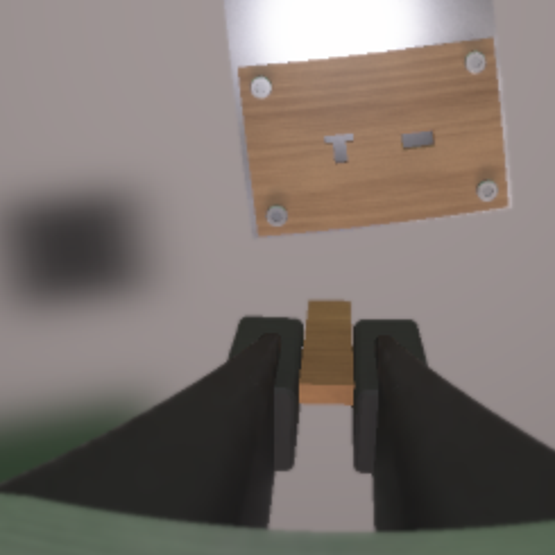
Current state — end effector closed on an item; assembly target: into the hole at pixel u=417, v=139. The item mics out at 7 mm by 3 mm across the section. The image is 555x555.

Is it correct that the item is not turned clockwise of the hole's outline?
No
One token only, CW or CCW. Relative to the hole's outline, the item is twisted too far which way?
CW
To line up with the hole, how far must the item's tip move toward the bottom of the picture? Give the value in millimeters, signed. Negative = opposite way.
-19
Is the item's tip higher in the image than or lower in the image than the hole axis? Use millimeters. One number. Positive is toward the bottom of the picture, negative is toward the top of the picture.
19
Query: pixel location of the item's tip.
(329, 308)
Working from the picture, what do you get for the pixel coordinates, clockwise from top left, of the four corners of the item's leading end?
(308, 299), (350, 300), (350, 317), (308, 316)
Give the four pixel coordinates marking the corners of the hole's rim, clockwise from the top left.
(401, 134), (432, 130), (433, 145), (403, 149)
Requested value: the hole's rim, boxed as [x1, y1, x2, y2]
[401, 130, 433, 149]
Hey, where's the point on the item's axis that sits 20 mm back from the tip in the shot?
(327, 360)
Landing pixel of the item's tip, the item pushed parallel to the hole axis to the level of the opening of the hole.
(332, 214)
